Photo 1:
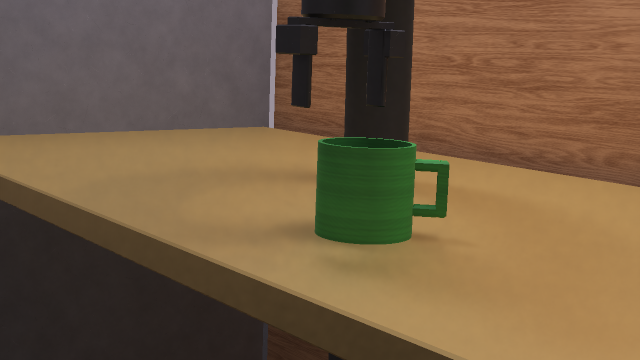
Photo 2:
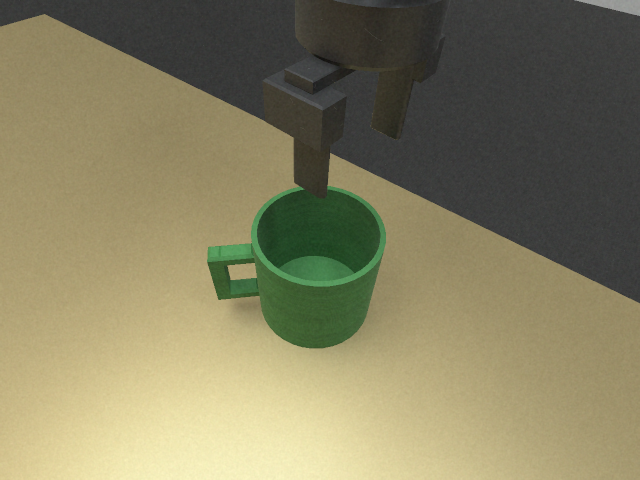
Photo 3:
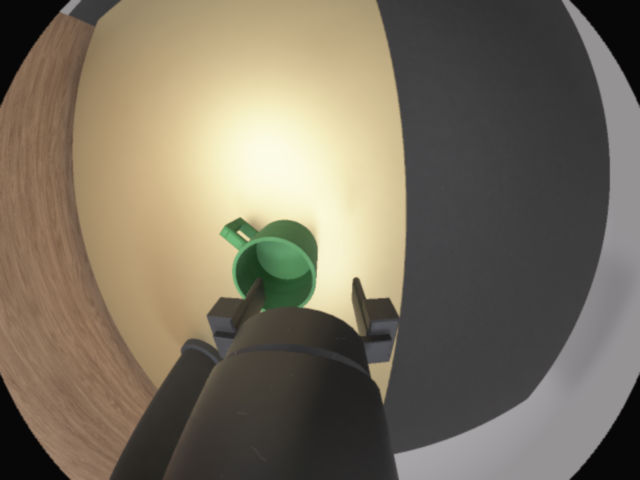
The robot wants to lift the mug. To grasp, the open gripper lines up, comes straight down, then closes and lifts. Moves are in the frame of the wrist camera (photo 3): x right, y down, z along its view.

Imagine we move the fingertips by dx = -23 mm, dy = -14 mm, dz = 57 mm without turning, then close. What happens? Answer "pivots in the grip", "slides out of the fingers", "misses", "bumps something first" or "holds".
holds

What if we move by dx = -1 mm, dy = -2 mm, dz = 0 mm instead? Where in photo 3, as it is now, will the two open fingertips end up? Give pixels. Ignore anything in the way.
[263, 287] and [350, 287]

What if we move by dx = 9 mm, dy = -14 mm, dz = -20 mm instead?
[269, 276] and [369, 275]

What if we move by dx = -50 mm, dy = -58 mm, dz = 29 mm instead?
[222, 219] and [291, 217]

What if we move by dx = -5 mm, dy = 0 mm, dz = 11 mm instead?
[262, 286] and [343, 286]

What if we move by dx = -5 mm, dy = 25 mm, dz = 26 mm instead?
[267, 308] and [341, 308]

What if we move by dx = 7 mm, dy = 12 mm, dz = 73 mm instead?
[287, 285] and [348, 284]

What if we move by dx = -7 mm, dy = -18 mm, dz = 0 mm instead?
[256, 266] and [343, 266]
